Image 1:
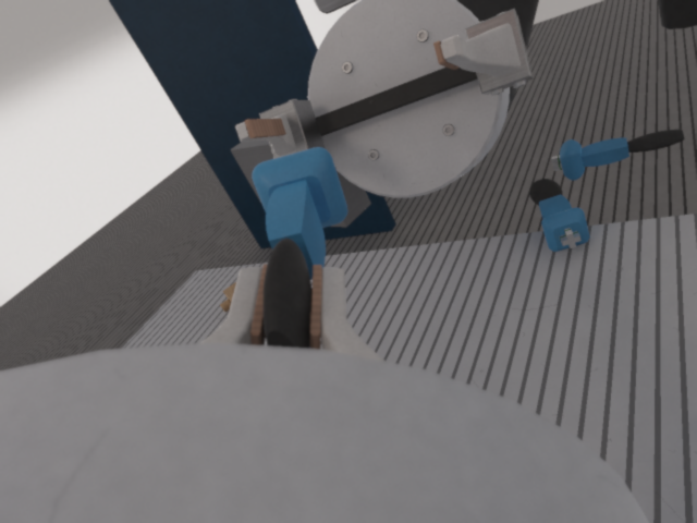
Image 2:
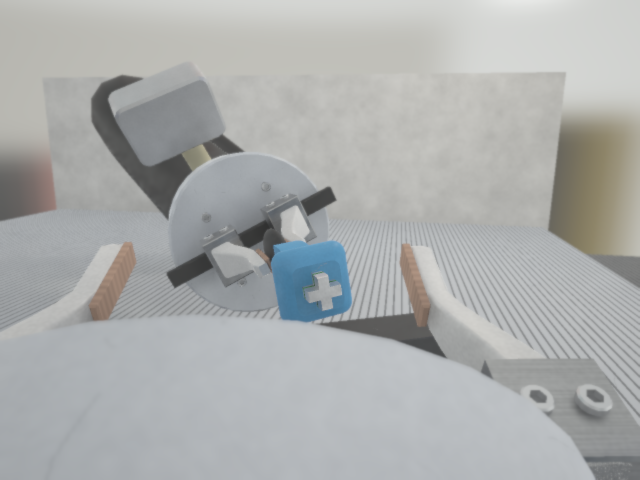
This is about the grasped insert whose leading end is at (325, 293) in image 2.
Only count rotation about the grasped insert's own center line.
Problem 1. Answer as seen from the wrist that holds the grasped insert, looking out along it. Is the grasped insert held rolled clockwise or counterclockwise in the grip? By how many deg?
counterclockwise, 17 degrees
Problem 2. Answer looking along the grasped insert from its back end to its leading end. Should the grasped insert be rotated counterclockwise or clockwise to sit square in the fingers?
clockwise
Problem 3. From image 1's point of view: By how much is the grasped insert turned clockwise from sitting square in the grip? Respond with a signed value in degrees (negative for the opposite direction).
-17
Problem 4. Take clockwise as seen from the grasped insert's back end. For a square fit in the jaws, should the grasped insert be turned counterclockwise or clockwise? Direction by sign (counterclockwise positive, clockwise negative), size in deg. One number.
-17
